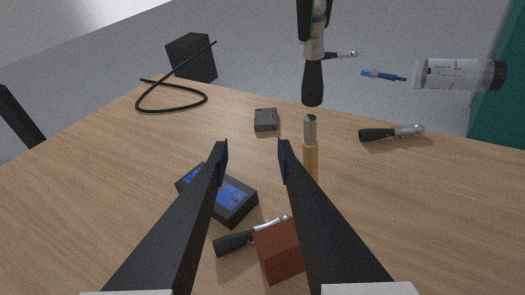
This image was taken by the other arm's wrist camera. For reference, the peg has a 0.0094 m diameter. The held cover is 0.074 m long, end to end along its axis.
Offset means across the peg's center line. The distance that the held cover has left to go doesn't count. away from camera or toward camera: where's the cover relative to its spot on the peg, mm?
away from camera, 15 mm

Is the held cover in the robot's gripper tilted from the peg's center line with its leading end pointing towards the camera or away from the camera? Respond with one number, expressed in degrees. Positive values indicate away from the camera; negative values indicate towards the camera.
8

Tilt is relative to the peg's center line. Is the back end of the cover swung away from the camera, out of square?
No

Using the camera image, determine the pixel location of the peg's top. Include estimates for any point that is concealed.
[309, 117]

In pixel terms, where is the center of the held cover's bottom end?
[311, 100]

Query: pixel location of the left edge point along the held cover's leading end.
[301, 100]

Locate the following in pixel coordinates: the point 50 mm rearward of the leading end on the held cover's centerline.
[314, 36]

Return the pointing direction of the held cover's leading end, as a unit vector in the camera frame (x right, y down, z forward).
[0.10, 0.66, 0.74]

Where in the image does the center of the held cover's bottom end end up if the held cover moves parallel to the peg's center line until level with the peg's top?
[311, 106]

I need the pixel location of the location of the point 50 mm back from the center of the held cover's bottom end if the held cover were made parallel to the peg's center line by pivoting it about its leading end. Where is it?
[311, 31]
